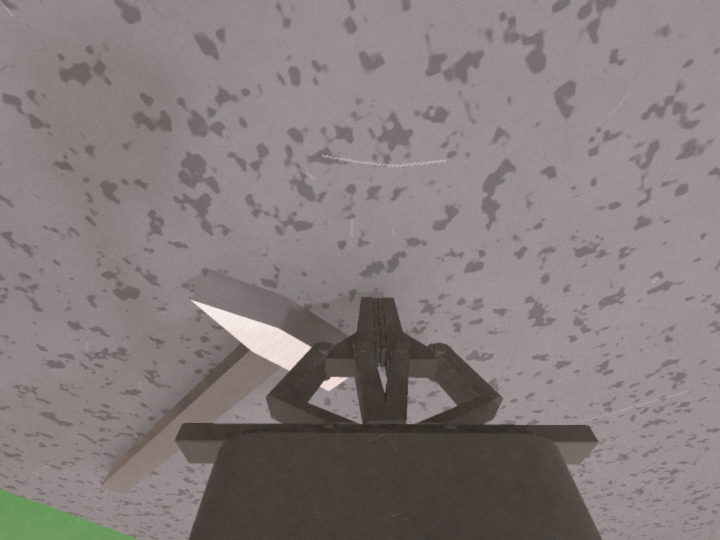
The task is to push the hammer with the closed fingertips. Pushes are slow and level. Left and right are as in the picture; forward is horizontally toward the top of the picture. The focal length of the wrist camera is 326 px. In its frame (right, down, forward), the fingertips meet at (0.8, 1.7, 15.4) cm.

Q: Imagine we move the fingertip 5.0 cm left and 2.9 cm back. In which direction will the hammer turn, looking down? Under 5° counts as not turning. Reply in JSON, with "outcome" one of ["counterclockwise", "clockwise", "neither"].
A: {"outcome": "neither"}

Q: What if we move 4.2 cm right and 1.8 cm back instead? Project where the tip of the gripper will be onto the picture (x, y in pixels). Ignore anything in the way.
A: (459, 332)

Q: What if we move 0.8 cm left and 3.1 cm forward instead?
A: (359, 251)
